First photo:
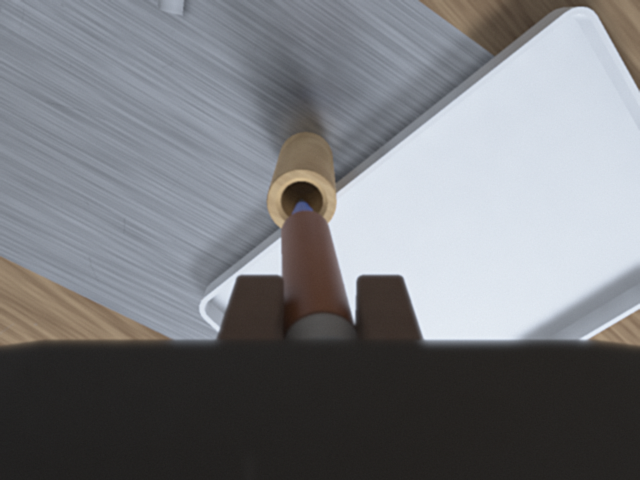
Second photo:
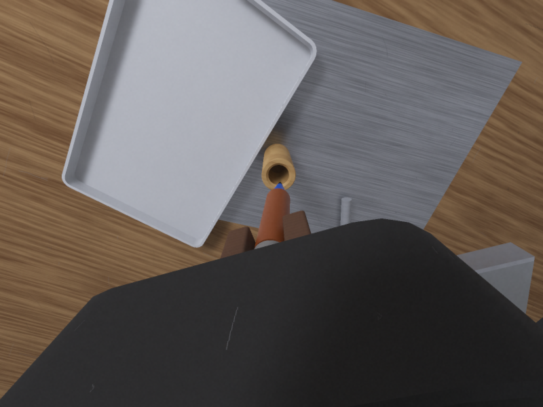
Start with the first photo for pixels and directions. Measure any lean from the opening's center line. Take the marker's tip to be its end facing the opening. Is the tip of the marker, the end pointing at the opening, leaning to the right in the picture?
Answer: No
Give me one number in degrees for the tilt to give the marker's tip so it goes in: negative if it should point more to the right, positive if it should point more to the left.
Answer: -4.6°
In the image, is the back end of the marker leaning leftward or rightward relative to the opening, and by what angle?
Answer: Rightward, 4.6°
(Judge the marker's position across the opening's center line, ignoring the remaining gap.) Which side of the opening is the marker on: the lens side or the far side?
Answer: the lens side
